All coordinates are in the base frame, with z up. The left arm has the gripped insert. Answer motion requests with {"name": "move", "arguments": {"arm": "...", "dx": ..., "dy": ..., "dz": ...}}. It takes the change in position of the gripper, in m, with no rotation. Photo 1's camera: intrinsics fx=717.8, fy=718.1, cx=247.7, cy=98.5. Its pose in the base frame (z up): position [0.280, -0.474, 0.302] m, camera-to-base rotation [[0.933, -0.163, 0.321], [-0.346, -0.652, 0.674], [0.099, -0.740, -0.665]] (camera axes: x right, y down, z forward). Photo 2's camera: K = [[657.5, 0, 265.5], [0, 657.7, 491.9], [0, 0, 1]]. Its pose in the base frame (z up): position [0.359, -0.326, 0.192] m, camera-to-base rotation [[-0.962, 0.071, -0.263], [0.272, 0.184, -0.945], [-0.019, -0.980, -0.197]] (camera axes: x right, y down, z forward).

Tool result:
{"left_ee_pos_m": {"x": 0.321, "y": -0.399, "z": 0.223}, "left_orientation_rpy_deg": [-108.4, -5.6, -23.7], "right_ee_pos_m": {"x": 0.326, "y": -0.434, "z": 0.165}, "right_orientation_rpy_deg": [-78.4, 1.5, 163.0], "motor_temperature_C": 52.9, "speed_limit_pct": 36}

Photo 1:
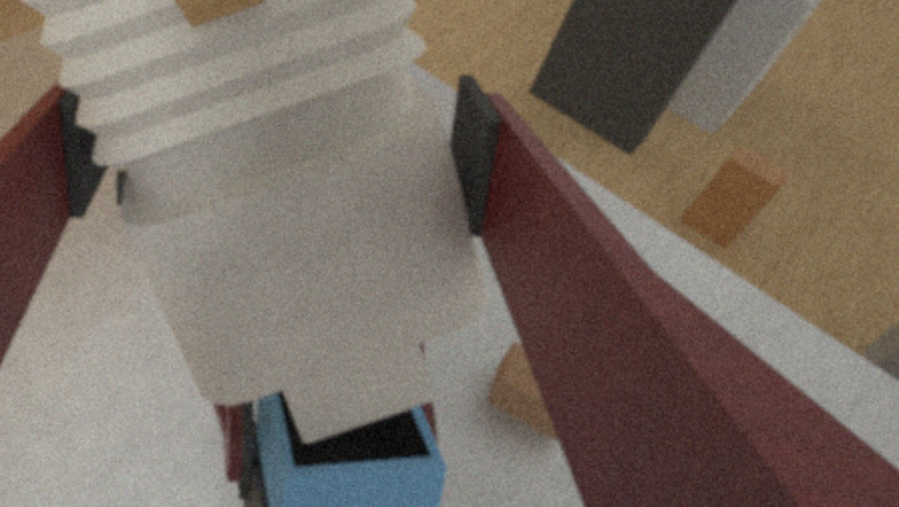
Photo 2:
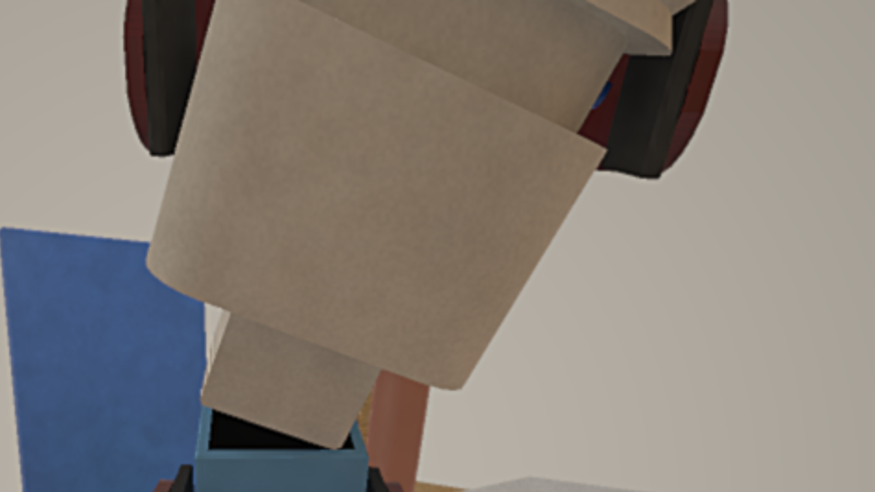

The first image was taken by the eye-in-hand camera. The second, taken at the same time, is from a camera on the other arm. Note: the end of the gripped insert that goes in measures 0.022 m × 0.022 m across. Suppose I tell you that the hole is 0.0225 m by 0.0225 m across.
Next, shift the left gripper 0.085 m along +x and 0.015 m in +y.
{"name": "move", "arguments": {"arm": "left", "dx": 0.085, "dy": 0.015, "dz": 0.000}}
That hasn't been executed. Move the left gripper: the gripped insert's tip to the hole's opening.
{"name": "move", "arguments": {"arm": "left", "dx": -0.002, "dy": -0.003, "dz": -0.004}}
